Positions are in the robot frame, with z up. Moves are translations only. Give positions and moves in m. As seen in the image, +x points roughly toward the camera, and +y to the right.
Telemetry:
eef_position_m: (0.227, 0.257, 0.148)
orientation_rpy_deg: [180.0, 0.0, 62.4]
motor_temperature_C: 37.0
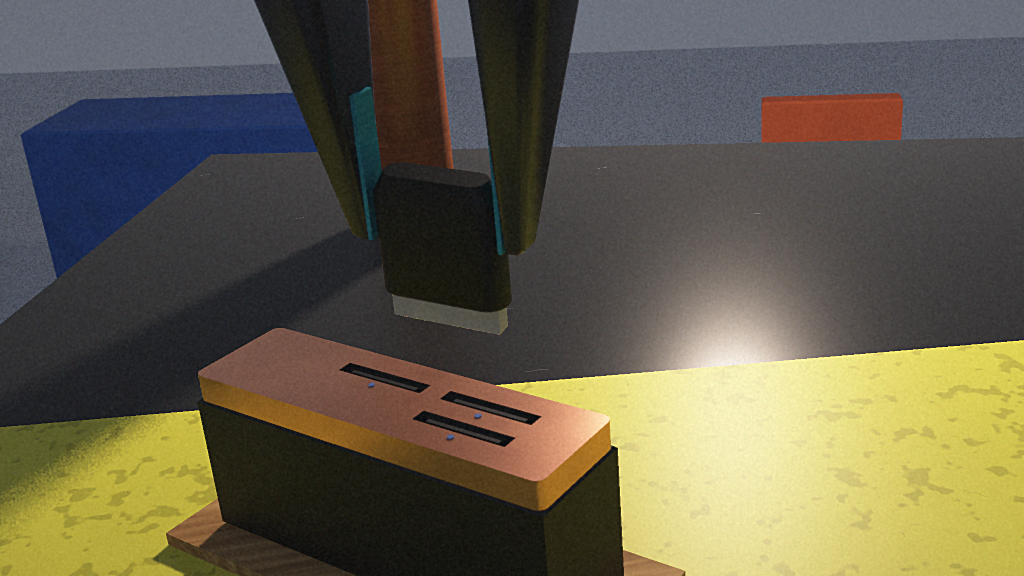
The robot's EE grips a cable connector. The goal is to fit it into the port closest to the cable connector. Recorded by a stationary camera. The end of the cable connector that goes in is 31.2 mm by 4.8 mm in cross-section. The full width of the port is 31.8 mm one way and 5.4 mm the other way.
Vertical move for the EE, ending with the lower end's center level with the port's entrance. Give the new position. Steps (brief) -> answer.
Now at (0.227, 0.257, 0.148)
Move by (0.000, 0.000, -0.033)
x: 0.227 + 0.000 = 0.227
y: 0.257 + 0.000 = 0.257
z: 0.148 - 0.033 = 0.115
Answer: (0.227, 0.257, 0.115)
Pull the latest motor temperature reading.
37.0 C
